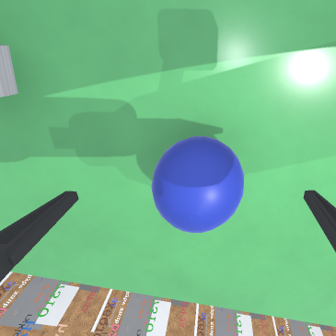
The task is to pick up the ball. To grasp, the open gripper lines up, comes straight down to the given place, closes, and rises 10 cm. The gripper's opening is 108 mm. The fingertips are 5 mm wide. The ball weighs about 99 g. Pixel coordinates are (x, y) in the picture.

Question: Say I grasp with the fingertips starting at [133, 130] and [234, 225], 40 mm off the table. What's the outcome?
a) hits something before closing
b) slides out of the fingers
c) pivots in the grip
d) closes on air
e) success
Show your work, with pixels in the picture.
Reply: Way in: clear.
The fingers overlap it by 28 mm from their tips.
Width at the pads: 65 mm
Once gripped, the pads press on it about 10° from head-on.
Weight: about 99 g
Center of mass: [199, 180], 4 mm horizontally from the middle of where it's gripped
The pads can hold that.
Answer: e
